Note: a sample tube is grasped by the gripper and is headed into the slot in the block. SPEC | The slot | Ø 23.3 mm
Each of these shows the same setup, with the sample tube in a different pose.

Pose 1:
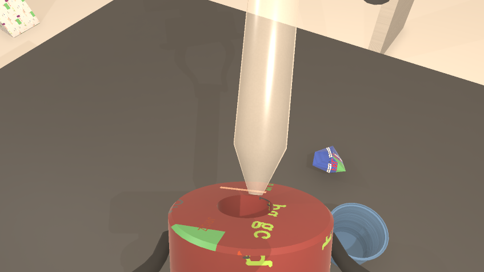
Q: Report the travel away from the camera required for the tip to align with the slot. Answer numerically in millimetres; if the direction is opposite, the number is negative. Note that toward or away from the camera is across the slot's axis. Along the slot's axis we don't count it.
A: -4
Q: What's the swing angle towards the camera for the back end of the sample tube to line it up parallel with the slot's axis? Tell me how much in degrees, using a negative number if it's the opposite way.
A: 16.2

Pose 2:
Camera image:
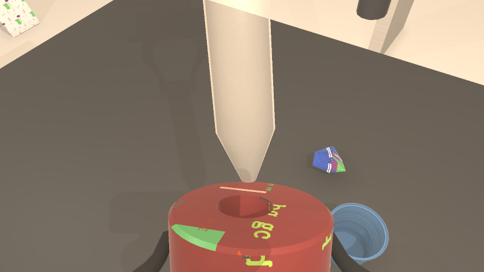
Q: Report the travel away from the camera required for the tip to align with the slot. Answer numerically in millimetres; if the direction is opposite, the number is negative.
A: 2
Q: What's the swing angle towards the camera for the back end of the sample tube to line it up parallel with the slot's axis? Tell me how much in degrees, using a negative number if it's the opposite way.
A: -3.0

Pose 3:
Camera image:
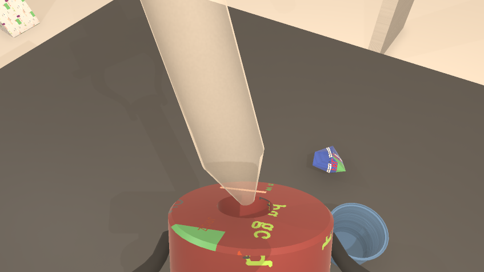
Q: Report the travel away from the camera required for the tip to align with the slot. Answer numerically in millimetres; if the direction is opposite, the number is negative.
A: 9
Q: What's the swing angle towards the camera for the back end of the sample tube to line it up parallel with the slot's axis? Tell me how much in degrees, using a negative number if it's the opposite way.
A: -14.7

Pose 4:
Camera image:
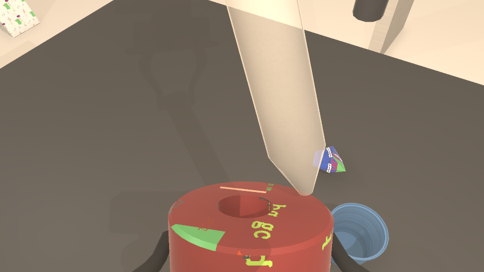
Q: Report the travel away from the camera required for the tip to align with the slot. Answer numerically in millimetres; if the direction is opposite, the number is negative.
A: -7
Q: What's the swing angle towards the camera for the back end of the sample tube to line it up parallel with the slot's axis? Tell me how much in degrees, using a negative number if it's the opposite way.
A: -13.6

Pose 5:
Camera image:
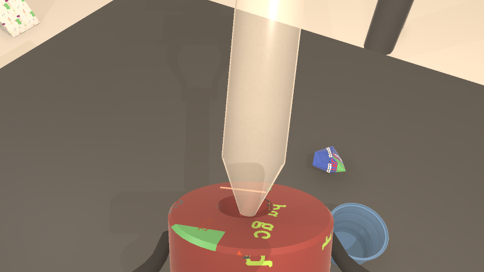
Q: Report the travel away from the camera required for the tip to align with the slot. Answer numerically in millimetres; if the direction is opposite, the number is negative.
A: 13
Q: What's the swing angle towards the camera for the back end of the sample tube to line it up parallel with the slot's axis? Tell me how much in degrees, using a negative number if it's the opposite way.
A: 4.0

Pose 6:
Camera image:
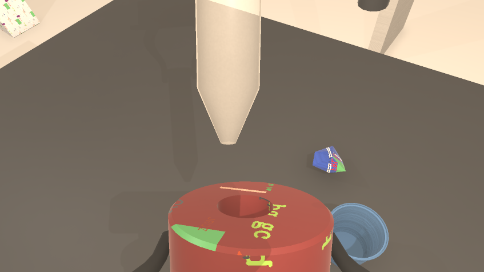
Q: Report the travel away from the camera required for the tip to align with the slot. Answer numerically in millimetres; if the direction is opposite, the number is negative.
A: 5
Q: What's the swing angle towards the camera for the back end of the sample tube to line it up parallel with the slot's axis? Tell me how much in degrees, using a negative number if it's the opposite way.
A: 0.0

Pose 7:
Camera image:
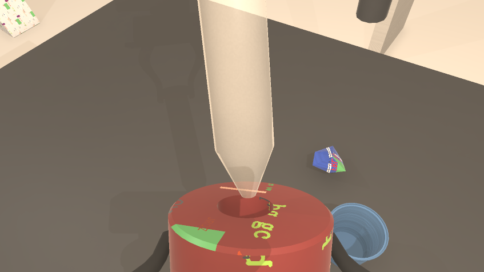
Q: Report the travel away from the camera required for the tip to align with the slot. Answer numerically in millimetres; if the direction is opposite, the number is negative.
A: 2
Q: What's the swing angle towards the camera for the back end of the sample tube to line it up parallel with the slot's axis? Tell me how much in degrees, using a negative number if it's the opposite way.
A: -4.6

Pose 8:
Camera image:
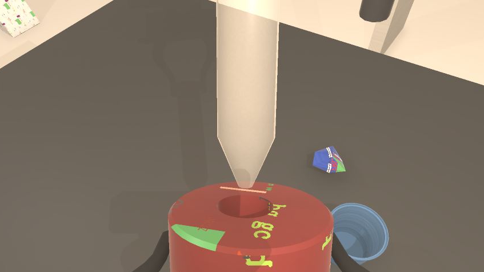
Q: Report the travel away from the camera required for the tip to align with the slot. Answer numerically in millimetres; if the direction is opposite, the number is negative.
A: 0
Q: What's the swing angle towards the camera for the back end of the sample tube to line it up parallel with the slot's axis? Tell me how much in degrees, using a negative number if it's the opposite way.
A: 0.0
